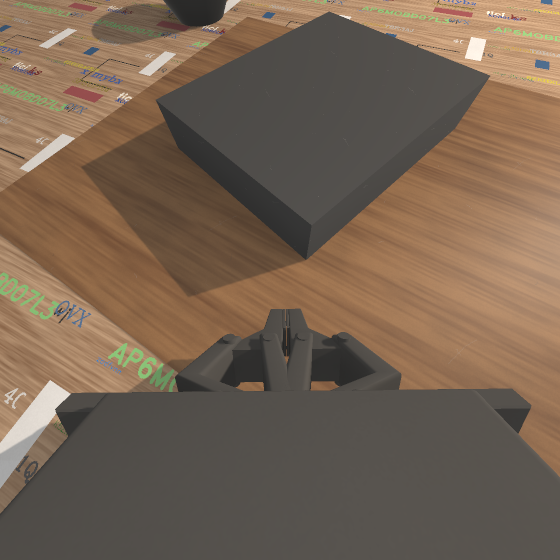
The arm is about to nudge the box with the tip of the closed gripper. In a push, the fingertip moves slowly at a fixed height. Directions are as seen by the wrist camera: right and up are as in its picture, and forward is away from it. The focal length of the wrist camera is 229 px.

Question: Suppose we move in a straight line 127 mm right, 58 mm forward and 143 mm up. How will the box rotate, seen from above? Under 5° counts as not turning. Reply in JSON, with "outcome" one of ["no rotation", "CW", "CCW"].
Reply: {"outcome": "no rotation"}
